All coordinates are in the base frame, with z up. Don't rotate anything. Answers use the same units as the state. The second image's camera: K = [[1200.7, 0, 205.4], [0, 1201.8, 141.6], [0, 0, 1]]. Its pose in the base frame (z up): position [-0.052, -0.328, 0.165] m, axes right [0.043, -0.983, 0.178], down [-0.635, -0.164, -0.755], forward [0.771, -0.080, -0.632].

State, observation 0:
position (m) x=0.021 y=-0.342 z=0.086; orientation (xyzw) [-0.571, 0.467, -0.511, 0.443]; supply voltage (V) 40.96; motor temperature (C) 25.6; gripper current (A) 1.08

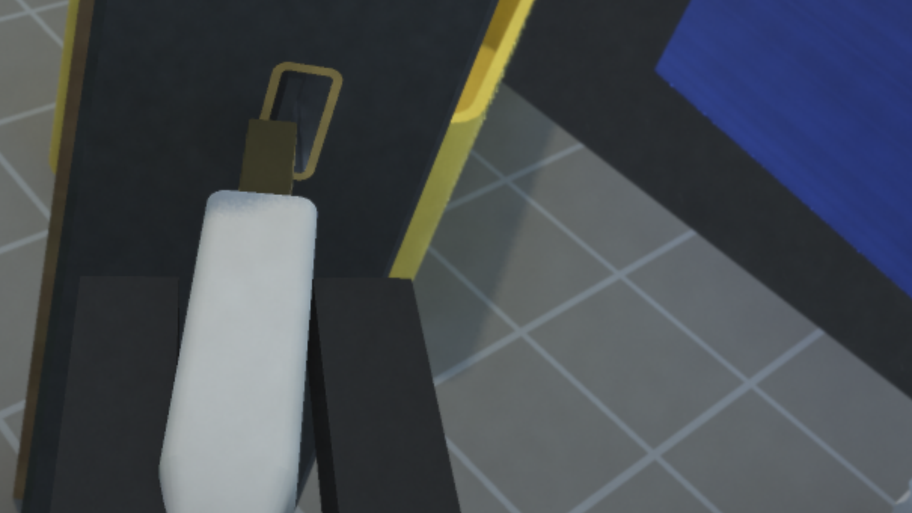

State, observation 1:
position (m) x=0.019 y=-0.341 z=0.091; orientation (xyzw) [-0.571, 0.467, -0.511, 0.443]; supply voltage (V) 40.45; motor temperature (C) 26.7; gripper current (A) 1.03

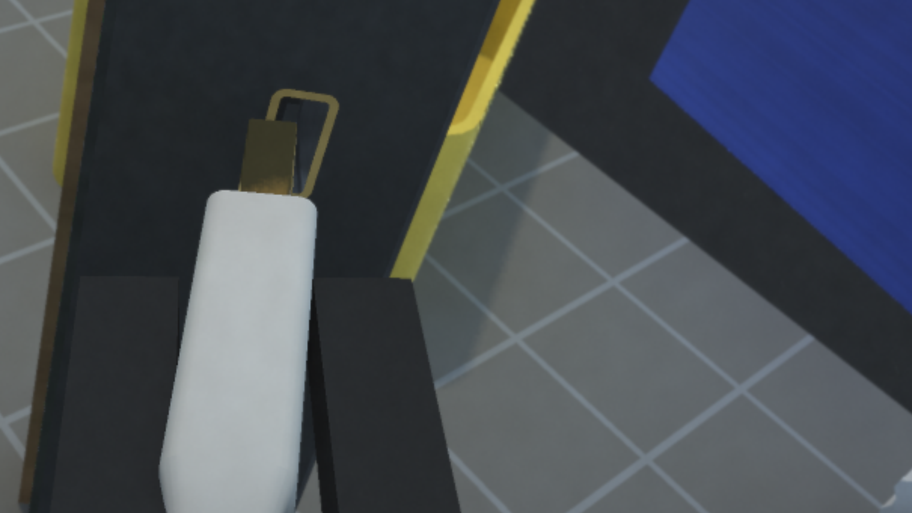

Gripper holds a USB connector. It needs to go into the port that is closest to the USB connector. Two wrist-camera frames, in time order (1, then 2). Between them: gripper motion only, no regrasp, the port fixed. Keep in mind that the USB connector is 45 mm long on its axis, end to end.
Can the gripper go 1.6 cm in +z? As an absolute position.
x=0.019 y=-0.341 z=0.107

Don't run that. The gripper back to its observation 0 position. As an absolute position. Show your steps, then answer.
Now at x=0.019 y=-0.341 z=0.091
Move by x=0.002 y=-0.001 z=-0.005
x: 0.019 + 0.002 = 0.021
y: -0.341 - 0.001 = -0.342
z: 0.091 - 0.005 = 0.086
=> x=0.021 y=-0.342 z=0.086
